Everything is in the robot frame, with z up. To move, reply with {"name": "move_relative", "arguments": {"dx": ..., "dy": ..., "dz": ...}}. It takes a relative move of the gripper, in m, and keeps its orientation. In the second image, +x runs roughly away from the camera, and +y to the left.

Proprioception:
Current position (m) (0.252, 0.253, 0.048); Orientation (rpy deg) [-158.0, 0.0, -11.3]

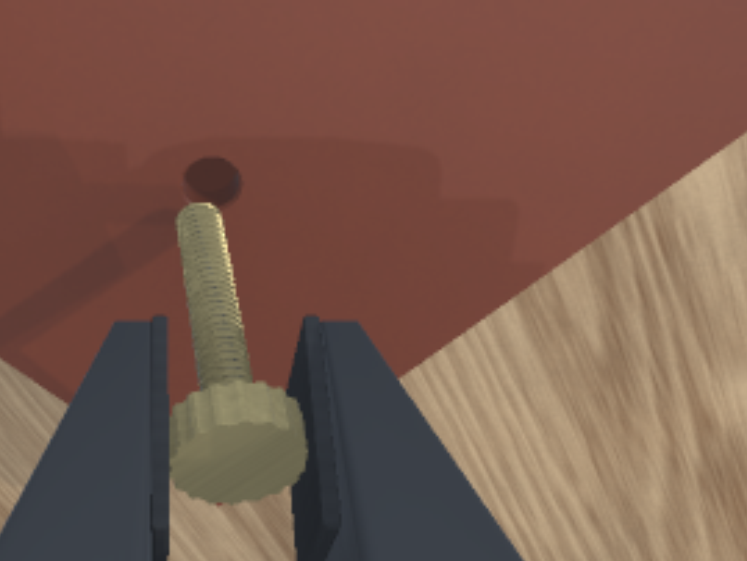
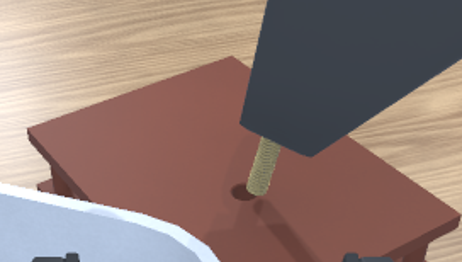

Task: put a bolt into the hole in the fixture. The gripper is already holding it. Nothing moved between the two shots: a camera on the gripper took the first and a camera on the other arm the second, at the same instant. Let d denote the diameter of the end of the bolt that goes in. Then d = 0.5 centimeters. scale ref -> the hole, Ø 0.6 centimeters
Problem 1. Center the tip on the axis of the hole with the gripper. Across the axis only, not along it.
{"name": "move_relative", "arguments": {"dx": 0.002, "dy": 0.003, "dz": 0.000}}
